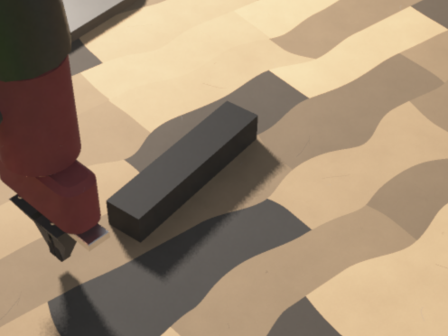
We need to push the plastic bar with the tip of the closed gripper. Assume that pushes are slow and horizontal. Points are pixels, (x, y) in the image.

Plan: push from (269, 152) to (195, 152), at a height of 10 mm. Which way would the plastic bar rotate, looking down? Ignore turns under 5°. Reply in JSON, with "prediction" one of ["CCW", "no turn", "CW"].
{"prediction": "CCW"}
